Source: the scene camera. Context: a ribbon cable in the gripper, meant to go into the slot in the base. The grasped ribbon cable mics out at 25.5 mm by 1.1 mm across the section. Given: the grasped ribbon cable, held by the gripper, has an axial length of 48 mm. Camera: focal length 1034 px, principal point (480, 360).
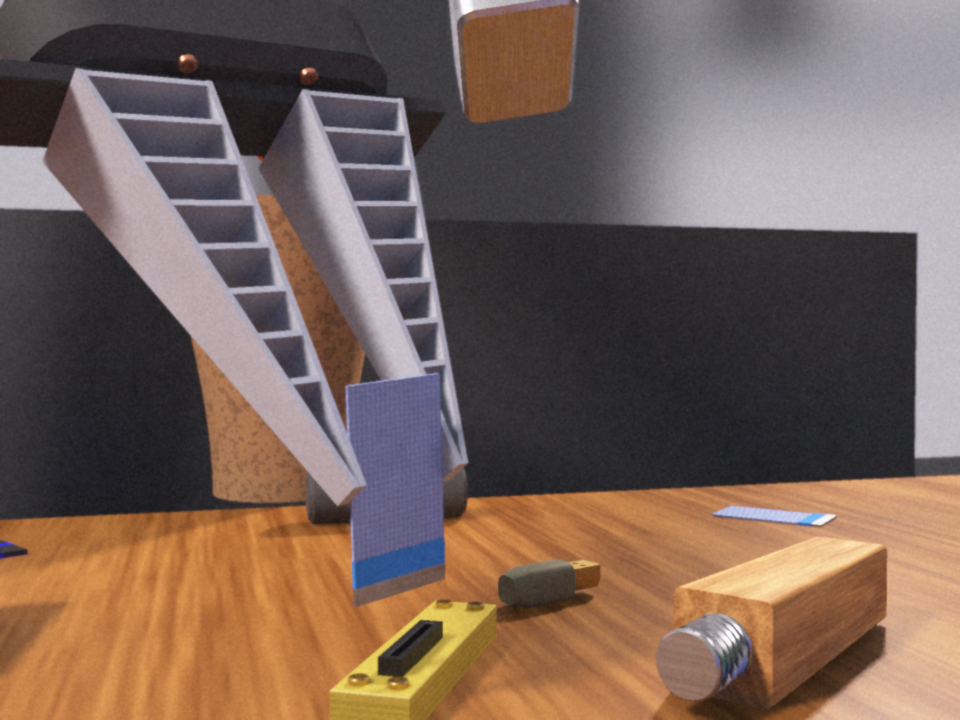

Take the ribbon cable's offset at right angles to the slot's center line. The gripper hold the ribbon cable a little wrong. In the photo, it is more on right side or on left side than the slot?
Left side
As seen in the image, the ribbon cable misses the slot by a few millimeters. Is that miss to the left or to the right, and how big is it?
To the left, 2.5 mm
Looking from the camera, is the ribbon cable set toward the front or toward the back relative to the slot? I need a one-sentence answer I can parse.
It is set toward the front.
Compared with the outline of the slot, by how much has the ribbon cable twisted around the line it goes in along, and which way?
Clockwise, 32°.
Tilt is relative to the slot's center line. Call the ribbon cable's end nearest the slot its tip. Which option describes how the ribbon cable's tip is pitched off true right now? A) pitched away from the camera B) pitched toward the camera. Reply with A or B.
A
